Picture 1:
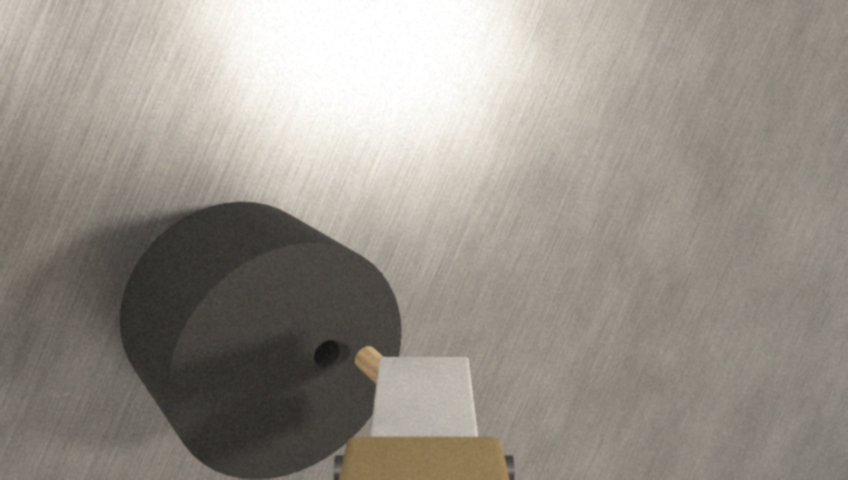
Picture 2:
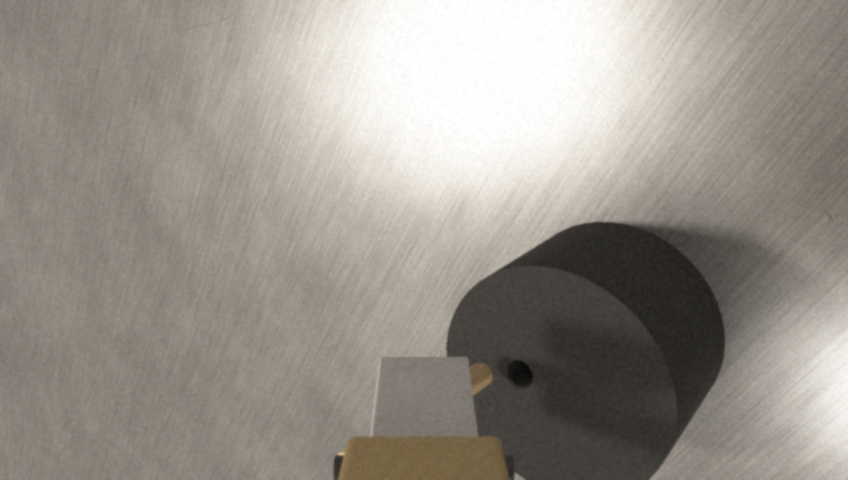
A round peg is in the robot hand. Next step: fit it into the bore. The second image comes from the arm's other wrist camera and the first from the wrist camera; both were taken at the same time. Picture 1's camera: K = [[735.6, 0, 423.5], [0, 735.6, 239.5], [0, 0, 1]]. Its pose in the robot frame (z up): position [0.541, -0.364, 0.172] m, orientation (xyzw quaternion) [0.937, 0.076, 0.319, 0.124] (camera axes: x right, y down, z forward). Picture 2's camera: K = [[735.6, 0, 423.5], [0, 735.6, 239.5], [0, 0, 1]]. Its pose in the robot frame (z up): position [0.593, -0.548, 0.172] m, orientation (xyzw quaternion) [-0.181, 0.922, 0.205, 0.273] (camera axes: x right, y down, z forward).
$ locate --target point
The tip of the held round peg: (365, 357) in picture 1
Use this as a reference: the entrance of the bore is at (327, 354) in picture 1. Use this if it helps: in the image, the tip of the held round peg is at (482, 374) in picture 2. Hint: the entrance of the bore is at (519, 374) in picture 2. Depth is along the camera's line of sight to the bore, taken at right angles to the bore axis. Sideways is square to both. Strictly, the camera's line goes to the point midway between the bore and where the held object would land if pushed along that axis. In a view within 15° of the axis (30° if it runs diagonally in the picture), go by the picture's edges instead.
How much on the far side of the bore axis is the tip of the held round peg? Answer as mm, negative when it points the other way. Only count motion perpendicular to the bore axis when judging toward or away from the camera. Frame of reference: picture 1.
+5
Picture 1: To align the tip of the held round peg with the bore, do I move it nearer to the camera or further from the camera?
nearer
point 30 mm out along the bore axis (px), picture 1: (391, 408)
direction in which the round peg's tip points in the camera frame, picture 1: [-0.58, -0.35, 0.74]
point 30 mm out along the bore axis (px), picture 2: (455, 429)
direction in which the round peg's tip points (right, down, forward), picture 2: [0.58, -0.21, 0.79]
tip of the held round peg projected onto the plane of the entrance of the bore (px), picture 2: (494, 364)
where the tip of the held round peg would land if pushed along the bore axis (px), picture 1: (353, 347)
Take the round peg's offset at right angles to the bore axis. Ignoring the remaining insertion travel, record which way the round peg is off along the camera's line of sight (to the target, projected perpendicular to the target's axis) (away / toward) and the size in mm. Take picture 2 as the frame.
Away, 4 mm
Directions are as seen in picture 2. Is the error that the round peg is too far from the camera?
Yes
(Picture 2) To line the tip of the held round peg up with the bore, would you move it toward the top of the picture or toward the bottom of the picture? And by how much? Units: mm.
6 mm down
